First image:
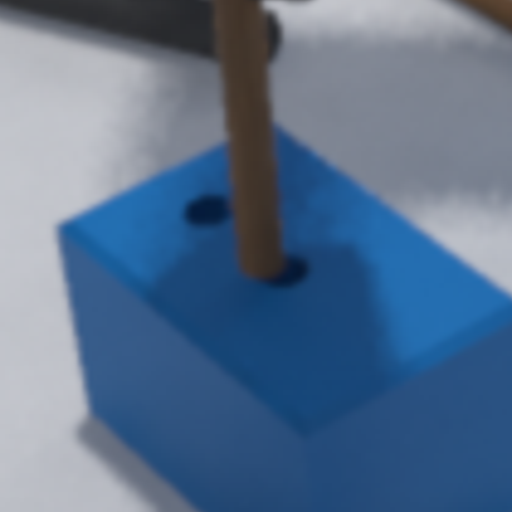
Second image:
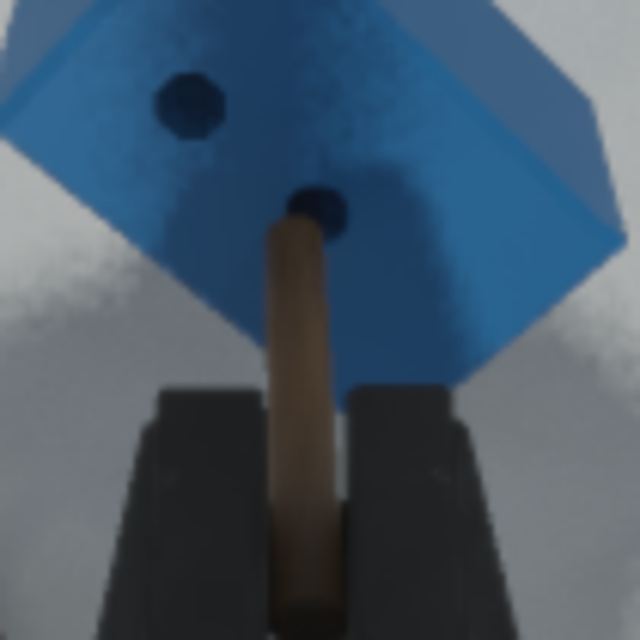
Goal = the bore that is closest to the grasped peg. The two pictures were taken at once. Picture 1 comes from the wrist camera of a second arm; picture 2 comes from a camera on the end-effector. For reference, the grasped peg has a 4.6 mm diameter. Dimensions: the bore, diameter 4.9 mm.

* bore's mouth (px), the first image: (283, 270)
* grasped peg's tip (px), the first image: (262, 268)
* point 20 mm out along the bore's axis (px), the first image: (264, 103)
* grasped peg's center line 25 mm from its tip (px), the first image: (242, 52)
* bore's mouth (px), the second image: (317, 216)
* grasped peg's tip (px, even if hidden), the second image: (294, 238)
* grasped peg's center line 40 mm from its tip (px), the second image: (305, 543)
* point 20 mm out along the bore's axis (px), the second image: (319, 357)
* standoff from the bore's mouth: 0.11 cm
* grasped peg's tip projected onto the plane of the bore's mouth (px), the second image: (294, 231)
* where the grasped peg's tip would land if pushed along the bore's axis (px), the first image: (263, 277)

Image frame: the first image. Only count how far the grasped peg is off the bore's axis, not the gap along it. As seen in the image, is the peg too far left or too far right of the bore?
Too far left

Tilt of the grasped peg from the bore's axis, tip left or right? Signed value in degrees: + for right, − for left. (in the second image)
-1

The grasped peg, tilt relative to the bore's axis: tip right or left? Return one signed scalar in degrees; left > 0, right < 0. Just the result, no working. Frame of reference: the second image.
1

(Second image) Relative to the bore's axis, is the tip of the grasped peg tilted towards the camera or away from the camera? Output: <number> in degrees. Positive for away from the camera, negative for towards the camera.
2

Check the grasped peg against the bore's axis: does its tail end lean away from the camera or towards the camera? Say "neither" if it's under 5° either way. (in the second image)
neither
